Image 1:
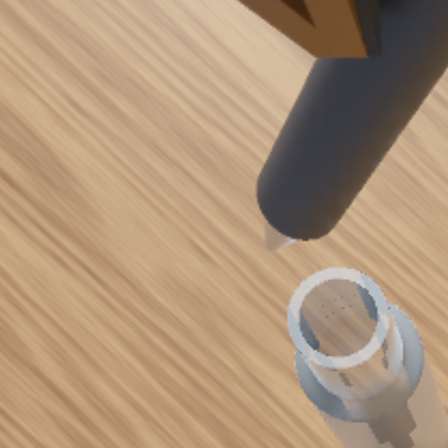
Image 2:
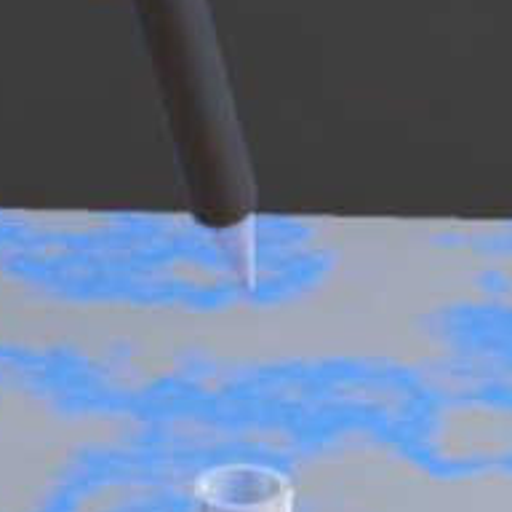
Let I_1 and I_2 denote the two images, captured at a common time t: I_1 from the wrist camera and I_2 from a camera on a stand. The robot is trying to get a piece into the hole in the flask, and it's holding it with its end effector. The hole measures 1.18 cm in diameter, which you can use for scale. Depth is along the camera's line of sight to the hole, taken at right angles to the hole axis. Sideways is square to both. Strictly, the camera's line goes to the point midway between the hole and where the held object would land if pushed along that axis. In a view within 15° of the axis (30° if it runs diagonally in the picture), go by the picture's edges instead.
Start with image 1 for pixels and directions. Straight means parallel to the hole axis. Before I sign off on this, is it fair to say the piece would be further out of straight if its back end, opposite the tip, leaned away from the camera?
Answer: No

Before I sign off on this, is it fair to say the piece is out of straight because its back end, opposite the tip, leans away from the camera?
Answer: No

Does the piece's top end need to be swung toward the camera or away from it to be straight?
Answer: The top end needs to be swung away from the camera.

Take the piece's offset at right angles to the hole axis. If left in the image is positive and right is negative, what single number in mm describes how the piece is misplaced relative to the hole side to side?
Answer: +3.3 mm

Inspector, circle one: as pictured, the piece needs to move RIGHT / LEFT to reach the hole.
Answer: Right

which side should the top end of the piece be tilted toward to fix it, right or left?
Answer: left

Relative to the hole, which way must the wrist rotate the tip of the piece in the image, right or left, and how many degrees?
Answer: Right, 19 degrees

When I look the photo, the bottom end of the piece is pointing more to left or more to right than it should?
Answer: left
